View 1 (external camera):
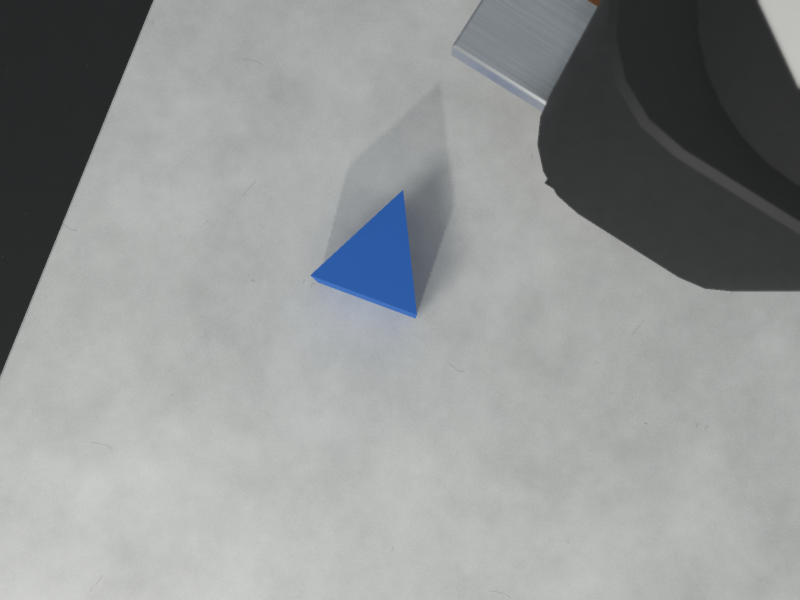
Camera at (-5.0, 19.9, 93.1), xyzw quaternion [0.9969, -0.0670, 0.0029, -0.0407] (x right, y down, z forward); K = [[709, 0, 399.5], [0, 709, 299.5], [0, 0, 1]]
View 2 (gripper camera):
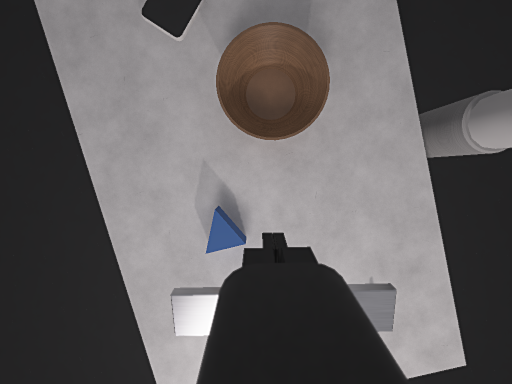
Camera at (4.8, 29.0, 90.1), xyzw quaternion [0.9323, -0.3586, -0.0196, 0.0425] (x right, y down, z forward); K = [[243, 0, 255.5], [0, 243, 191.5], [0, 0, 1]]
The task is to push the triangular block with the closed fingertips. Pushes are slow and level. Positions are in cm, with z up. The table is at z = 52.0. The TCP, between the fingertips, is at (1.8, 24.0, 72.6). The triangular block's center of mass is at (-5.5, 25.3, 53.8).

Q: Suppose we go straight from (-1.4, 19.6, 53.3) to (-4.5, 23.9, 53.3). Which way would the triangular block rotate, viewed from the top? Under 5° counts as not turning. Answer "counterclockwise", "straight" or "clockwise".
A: clockwise
